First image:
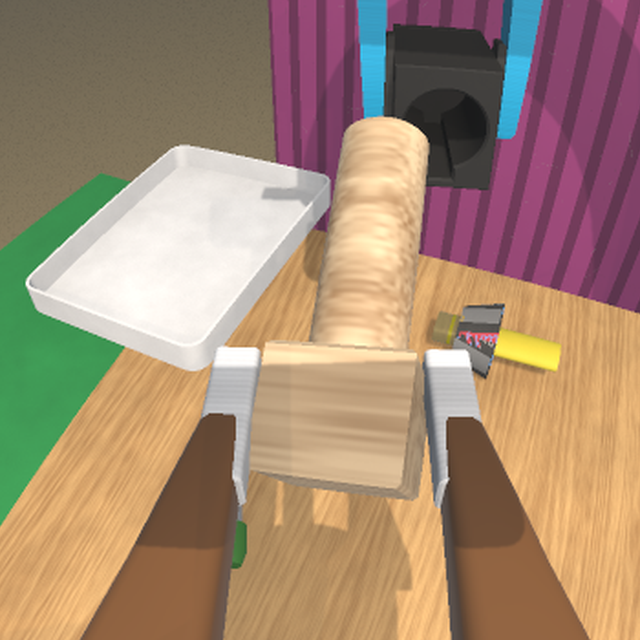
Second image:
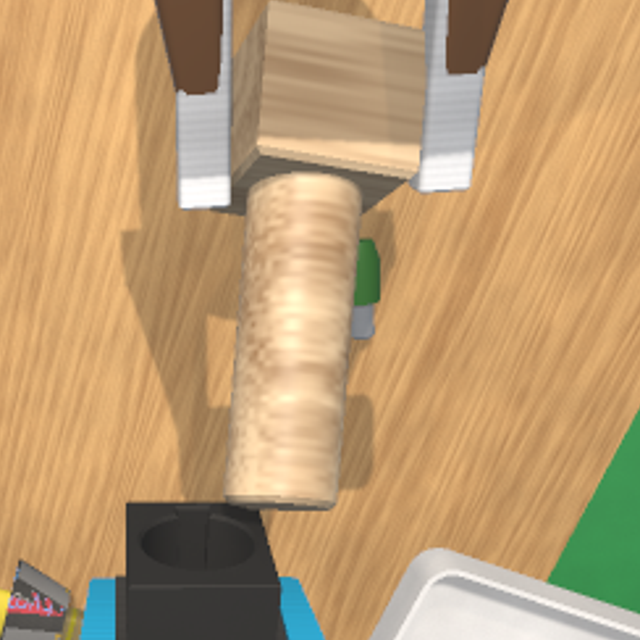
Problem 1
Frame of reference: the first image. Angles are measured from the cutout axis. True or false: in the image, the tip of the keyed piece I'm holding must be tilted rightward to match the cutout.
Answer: False
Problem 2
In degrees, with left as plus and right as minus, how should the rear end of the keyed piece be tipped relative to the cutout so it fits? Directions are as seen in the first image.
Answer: -9°
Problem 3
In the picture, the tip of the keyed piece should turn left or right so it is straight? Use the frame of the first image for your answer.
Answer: left
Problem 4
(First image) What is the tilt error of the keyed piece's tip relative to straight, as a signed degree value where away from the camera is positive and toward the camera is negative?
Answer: -29°
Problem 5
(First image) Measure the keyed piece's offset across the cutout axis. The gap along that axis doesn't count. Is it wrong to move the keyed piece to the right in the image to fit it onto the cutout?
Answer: No
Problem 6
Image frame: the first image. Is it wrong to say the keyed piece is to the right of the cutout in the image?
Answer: Yes
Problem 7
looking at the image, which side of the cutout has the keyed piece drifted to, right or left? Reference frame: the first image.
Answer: left
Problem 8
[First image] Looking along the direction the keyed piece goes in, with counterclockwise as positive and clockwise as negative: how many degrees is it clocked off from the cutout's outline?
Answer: 10°
